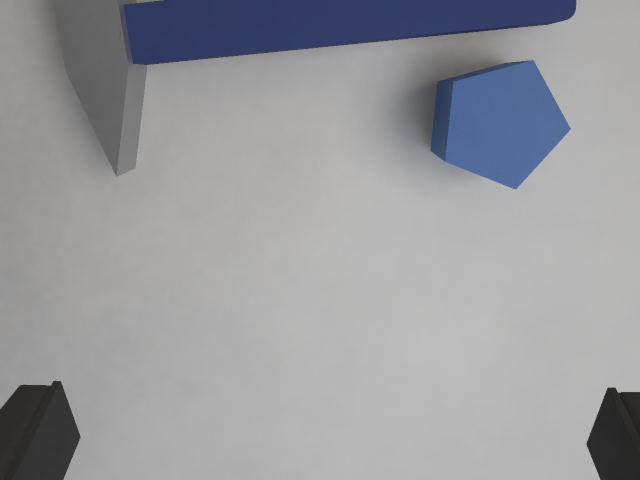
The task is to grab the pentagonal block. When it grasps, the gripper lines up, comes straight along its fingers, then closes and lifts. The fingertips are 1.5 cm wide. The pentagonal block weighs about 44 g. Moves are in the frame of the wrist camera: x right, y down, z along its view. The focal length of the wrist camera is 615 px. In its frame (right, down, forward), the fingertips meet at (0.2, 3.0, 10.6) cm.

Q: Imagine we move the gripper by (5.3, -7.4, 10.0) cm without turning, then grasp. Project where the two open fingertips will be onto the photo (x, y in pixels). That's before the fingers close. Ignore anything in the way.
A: (350, 106) and (621, 107)

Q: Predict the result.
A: The fingers miss it, and close on air.
